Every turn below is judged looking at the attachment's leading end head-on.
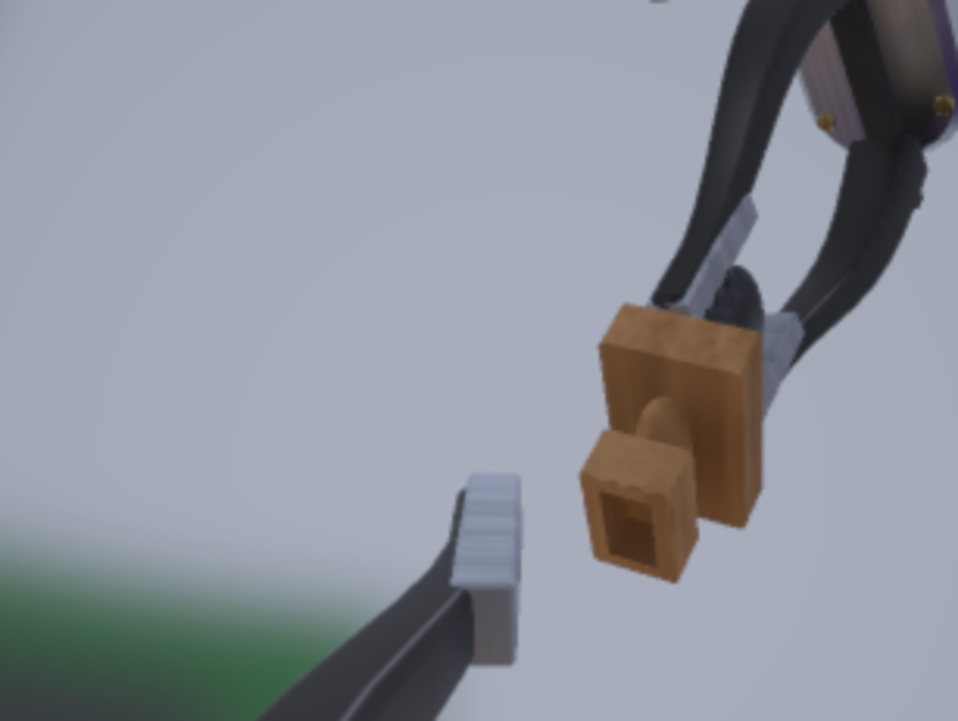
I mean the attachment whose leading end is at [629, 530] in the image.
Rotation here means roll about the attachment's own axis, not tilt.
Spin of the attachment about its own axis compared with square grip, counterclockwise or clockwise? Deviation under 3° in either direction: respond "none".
Clockwise
